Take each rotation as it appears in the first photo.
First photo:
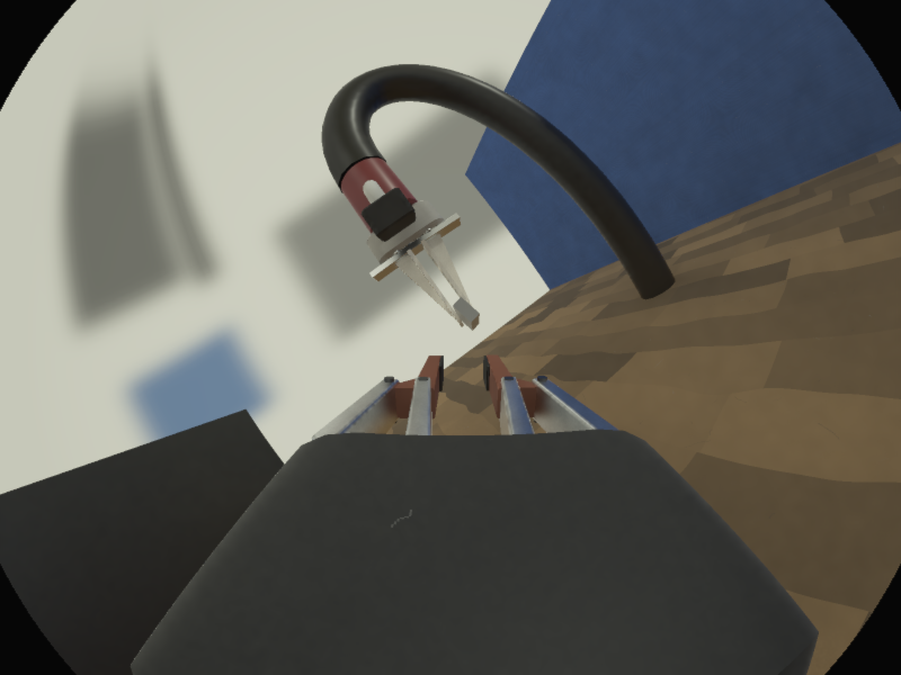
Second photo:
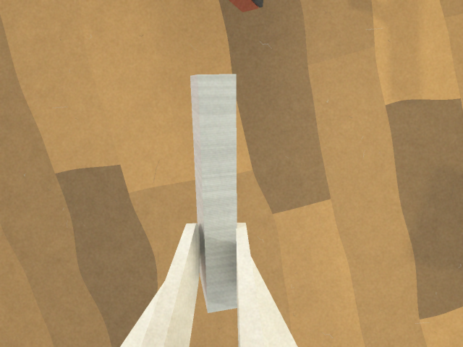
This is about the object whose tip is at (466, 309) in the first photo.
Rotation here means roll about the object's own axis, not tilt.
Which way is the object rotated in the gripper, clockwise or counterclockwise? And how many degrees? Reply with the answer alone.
counterclockwise, 13 deg
